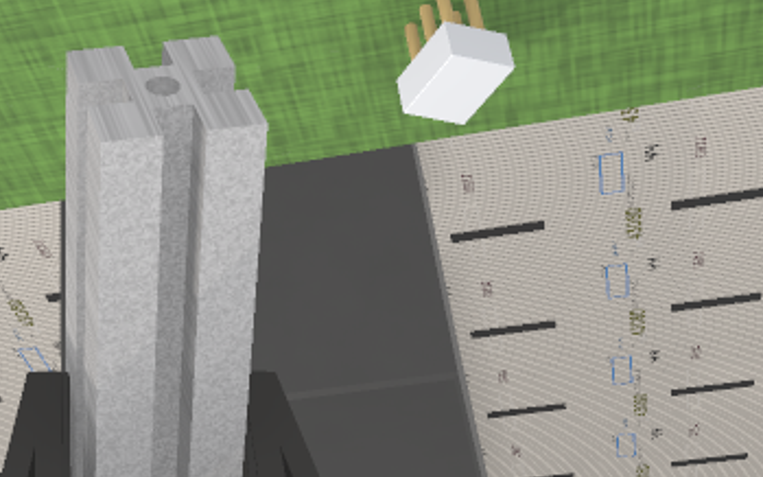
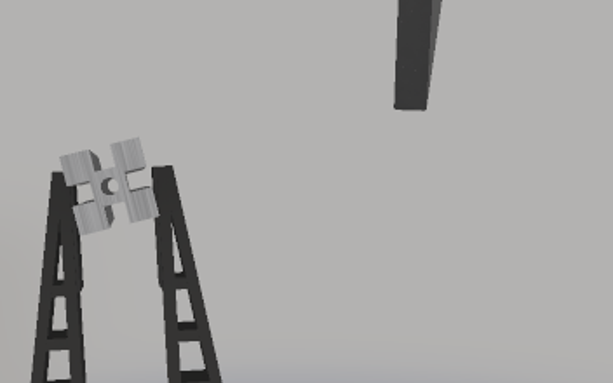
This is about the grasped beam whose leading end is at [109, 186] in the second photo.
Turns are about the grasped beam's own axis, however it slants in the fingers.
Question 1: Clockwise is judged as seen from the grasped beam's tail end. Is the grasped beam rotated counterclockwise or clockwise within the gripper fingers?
clockwise
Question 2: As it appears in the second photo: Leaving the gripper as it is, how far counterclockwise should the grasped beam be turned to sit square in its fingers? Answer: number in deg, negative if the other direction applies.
-11
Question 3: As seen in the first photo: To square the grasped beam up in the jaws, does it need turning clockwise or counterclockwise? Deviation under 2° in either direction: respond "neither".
clockwise
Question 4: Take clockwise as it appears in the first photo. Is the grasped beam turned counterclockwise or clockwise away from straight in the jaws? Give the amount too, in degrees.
counterclockwise, 11°
